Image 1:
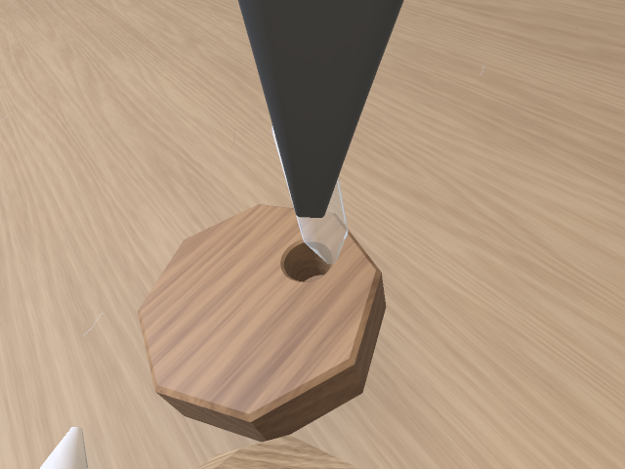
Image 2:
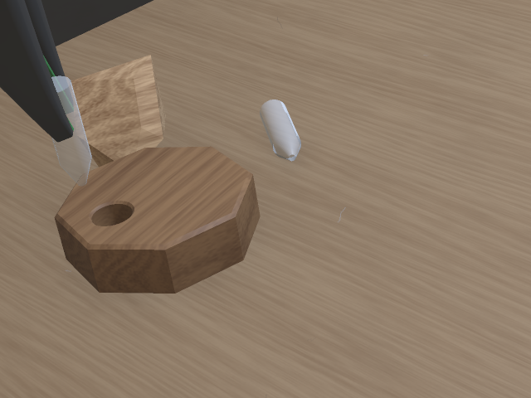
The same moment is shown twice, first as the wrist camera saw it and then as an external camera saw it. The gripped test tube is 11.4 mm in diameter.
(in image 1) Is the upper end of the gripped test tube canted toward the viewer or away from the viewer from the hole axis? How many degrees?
Away, 4°
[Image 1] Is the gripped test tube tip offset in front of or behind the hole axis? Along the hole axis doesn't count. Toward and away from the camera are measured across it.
In front
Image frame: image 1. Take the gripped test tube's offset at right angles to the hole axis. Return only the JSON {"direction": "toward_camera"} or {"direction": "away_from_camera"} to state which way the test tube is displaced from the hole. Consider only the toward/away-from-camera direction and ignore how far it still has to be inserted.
{"direction": "toward_camera"}
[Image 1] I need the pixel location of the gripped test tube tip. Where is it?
(331, 260)
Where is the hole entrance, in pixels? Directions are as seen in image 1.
(307, 259)
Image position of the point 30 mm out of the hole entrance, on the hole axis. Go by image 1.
(282, 184)
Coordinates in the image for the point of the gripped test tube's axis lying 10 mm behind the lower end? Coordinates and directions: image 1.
(325, 233)
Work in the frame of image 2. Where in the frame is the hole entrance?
(111, 213)
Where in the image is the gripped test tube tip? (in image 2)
(82, 183)
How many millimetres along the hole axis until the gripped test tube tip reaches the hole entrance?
9.0 mm
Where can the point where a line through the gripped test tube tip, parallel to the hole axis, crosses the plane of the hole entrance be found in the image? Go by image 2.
(88, 205)
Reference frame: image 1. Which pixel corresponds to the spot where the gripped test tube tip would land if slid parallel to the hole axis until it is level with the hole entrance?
(336, 279)
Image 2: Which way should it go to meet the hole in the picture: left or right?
Right
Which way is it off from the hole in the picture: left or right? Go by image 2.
Left
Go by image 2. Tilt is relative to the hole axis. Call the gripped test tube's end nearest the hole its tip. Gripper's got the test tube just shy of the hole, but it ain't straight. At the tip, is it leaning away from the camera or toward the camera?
Away
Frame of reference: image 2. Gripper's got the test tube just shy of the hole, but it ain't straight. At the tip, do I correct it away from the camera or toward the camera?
Toward
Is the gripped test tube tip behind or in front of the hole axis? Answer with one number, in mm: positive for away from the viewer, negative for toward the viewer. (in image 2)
9.4
